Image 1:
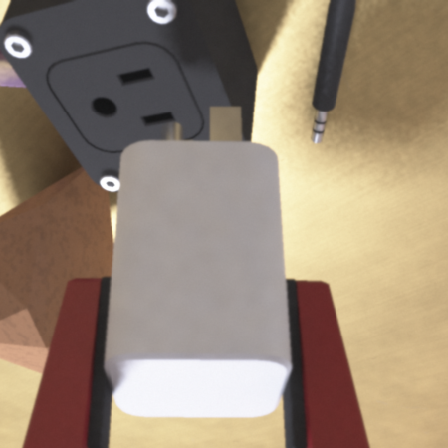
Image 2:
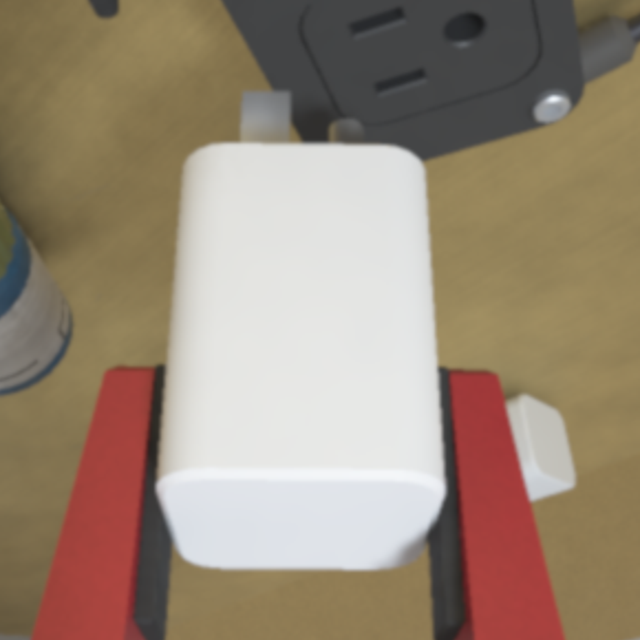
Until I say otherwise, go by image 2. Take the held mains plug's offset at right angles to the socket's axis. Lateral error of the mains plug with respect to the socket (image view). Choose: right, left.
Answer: Left
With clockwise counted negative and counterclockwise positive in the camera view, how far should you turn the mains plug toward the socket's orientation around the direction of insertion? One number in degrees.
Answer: +20°
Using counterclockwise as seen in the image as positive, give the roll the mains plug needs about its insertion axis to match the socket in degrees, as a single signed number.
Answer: 20
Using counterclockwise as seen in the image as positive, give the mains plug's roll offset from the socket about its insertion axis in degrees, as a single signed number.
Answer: -20
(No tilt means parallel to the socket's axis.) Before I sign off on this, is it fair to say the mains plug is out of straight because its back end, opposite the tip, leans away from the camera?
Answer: No
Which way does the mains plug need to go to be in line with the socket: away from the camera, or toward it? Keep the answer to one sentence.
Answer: It needs to go toward the camera.
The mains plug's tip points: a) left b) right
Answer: b
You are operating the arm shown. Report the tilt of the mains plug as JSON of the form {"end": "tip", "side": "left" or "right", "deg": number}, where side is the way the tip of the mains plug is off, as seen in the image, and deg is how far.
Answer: {"end": "tip", "side": "right", "deg": 5}
